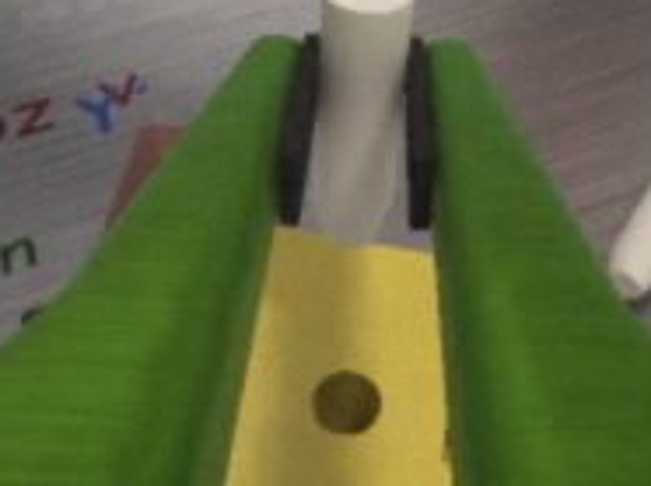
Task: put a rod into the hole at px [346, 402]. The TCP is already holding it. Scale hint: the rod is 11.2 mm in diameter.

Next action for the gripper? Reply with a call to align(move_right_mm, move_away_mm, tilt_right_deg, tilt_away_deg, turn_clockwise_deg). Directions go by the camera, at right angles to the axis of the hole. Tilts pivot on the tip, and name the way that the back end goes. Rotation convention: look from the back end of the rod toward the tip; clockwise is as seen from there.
align(-0.3, -9.0, -3, -5, 0)
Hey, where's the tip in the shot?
[349, 229]
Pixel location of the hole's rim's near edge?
[346, 436]
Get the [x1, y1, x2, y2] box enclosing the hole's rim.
[311, 371, 381, 435]
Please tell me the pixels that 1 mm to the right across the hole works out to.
6.2
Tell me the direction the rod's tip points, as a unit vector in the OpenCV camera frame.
[-0.06, 0.80, 0.59]
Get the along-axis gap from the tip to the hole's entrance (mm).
32.7 mm
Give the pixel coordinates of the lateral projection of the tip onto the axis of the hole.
[347, 280]
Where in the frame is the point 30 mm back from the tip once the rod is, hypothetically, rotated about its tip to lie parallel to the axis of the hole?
[351, 78]
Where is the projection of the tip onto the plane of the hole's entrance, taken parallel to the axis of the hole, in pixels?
[348, 353]
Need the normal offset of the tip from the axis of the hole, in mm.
9.0 mm
